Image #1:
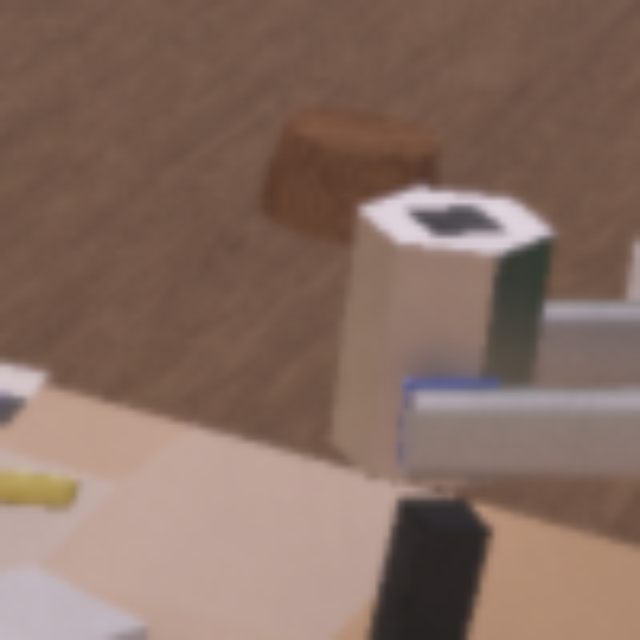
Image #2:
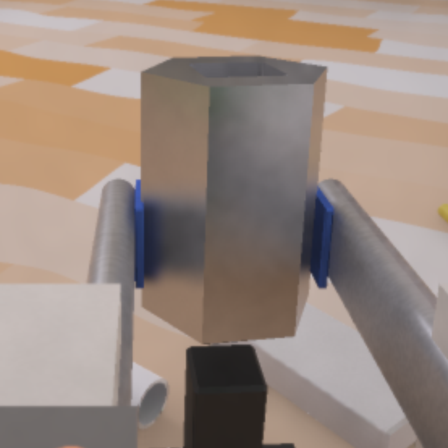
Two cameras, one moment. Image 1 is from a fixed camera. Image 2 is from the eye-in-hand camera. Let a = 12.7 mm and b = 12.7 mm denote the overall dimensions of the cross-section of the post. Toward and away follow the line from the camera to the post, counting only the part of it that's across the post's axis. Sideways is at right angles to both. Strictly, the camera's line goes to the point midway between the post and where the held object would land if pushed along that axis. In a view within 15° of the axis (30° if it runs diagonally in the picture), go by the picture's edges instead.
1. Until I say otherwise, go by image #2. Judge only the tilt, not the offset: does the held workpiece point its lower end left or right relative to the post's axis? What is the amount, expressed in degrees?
right, 1°
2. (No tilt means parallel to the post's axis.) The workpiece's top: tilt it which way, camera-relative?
Toward the camera.
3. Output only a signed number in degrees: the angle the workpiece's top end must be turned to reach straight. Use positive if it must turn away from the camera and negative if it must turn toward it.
-5
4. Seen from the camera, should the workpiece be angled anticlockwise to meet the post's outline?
No
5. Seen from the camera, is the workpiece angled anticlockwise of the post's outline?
Yes
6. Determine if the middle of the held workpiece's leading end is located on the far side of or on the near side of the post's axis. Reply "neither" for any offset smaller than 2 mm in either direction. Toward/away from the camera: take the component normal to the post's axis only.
far side
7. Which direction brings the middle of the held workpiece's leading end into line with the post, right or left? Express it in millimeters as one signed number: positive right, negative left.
0.5
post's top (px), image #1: (445, 510)
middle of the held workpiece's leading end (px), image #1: (424, 455)
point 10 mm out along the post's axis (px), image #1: (458, 456)
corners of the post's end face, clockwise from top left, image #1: (402, 495), (466, 498), (489, 526), (424, 522)
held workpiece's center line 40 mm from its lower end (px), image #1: (454, 230)
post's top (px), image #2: (225, 364)
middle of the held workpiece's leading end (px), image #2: (226, 301)
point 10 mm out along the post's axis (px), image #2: (228, 317)
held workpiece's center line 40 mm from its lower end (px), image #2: (235, 79)
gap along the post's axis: 9.6 mm
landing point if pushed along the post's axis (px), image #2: (224, 345)
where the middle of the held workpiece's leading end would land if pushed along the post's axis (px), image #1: (413, 507)
